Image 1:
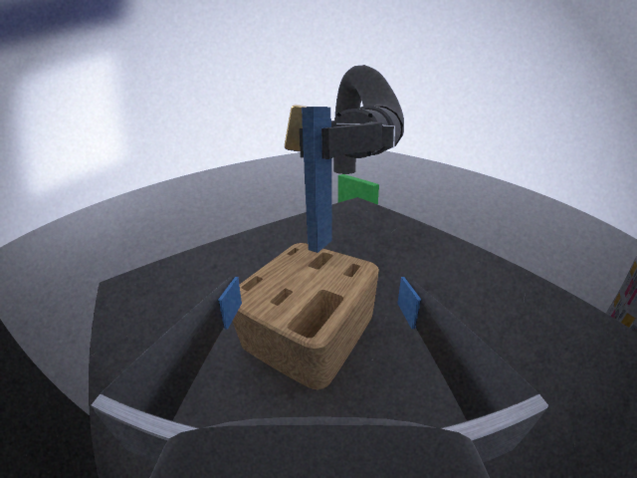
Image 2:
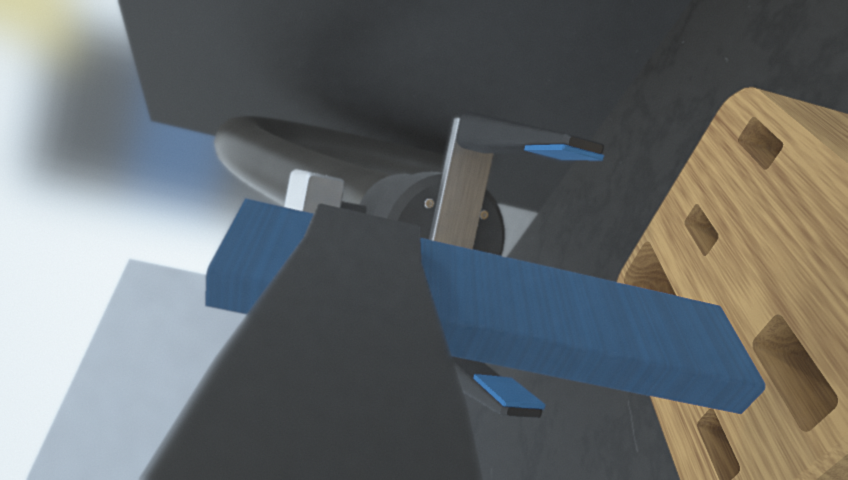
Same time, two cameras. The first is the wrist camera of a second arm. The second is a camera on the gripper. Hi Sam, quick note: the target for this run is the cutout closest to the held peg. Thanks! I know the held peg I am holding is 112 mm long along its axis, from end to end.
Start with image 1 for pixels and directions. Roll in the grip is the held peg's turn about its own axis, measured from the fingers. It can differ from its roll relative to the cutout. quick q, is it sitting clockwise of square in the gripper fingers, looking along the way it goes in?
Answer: yes
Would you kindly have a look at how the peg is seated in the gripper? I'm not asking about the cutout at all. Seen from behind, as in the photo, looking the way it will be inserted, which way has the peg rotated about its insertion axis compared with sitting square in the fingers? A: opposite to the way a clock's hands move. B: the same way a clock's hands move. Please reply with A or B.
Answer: B
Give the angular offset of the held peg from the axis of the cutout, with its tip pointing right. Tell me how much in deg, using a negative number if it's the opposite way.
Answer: 0
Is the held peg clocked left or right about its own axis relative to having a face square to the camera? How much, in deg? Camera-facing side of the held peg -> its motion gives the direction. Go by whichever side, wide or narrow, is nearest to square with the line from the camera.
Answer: left, 32°
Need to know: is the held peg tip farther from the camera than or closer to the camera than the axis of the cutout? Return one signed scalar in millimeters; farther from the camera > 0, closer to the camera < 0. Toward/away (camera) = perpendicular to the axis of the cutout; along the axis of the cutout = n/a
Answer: 0
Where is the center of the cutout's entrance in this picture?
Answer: (320, 260)
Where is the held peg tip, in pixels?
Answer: (320, 244)
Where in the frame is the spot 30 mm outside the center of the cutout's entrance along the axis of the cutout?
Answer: (320, 229)
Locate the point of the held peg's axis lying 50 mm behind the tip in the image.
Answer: (319, 188)
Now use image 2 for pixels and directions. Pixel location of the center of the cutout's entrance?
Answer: (790, 369)
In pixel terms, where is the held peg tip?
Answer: (728, 356)
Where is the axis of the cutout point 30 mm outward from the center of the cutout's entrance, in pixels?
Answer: (671, 344)
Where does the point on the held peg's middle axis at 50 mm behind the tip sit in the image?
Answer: (518, 311)
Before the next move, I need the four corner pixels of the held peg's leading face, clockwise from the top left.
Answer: (719, 303), (767, 387), (739, 416), (696, 331)
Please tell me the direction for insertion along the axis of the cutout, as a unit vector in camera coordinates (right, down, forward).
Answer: [0.97, 0.22, 0.12]
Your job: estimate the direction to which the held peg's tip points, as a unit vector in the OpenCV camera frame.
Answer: [0.97, 0.22, 0.12]
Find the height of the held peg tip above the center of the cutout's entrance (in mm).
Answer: 16 mm
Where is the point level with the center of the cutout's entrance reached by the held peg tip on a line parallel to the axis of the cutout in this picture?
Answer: (790, 370)
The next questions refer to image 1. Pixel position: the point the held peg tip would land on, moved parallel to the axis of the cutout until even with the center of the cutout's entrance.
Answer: (320, 260)
